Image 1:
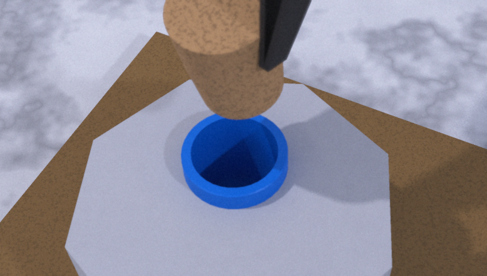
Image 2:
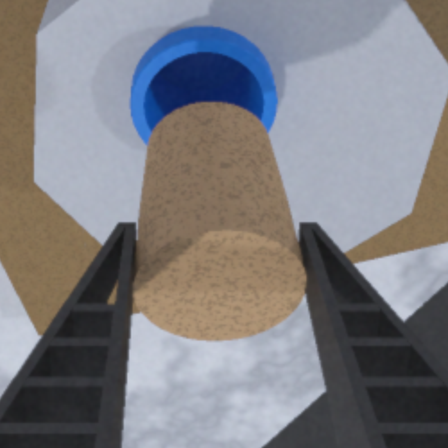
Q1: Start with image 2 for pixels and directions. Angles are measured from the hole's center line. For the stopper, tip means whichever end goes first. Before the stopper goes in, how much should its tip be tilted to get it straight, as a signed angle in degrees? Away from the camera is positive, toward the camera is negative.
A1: +10°
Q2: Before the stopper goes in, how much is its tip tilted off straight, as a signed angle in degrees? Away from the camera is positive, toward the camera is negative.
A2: -10°
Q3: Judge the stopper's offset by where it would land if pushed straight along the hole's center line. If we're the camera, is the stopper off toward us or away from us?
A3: toward us
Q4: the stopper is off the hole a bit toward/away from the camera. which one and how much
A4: toward, 5.7 mm
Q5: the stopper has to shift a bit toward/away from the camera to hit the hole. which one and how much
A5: away, 5.7 mm
